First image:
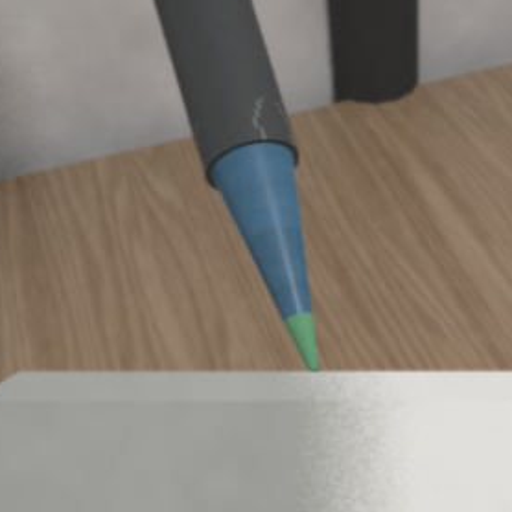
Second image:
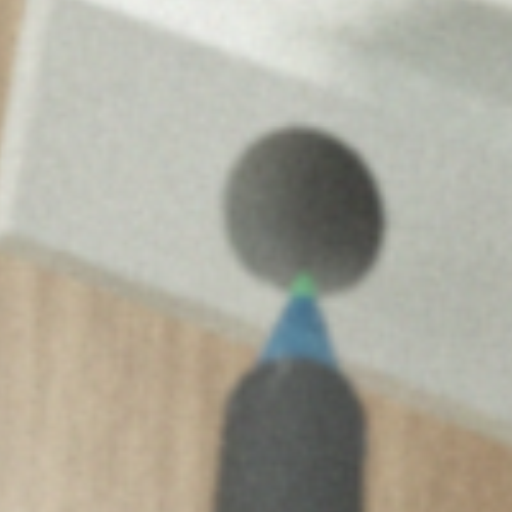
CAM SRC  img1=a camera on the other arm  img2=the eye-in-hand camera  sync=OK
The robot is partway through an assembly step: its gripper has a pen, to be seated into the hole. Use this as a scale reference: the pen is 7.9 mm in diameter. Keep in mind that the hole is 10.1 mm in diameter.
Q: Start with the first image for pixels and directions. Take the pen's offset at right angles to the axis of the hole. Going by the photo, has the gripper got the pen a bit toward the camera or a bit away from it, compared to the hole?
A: A bit away from the camera, 3.2 mm.
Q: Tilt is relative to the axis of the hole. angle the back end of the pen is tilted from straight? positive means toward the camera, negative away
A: -10°
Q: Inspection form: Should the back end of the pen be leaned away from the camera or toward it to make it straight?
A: The back end should be leaned 10° toward the camera.
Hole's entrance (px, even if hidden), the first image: (326, 381)
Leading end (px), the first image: (314, 371)
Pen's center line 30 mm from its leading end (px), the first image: (212, 34)
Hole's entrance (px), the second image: (303, 217)
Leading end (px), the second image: (304, 280)
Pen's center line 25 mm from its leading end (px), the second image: (290, 491)
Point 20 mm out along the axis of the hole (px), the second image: (196, 288)
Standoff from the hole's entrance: 1.1 mm
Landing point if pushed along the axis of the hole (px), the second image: (309, 276)
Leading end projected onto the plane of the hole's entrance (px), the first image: (314, 385)
